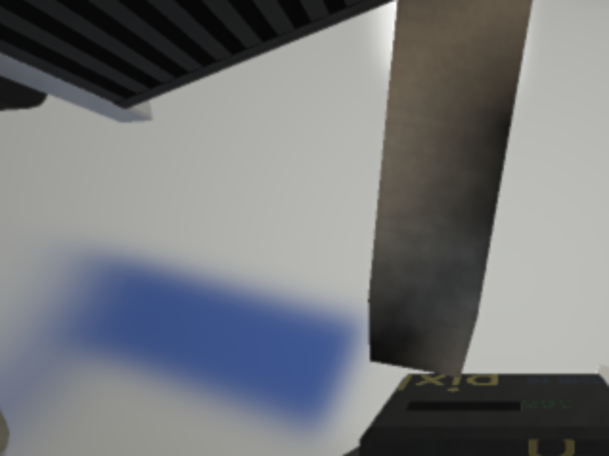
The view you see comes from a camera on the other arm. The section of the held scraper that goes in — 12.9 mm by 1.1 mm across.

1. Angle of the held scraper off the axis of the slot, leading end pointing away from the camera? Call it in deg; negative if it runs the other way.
12
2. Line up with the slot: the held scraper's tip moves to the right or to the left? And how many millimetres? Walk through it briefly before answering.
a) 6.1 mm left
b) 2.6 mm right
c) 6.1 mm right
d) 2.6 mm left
Leading end at (415, 368), slot at (464, 406)
Gap along the axis ≈ 6.0 mm
Pushed straight in, it lands at (416, 415)
Its miss has a component of 48.1 px to the left
Scale that way ≈ 7.94 px/mm
Offset = 48.1 / 7.94 = 6.1 mm
Answer: c
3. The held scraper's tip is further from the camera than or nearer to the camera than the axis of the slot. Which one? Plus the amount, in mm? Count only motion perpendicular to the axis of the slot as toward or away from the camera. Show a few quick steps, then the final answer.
Leading end at (415, 368), slot at (464, 406)
Gap along the axis ≈ 6.0 mm
Pushed straight in, it lands at (416, 415)
Its miss has a component of 6.3 px nearer to the camera
Scale that way ≈ 3.12 px/mm
Offset = 6.3 / 3.12 = 2.0 mm
Answer: 2.0 mm nearer
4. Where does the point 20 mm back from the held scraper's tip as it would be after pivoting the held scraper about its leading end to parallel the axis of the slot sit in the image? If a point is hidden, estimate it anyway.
(412, 203)
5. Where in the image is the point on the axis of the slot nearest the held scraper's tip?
(464, 361)
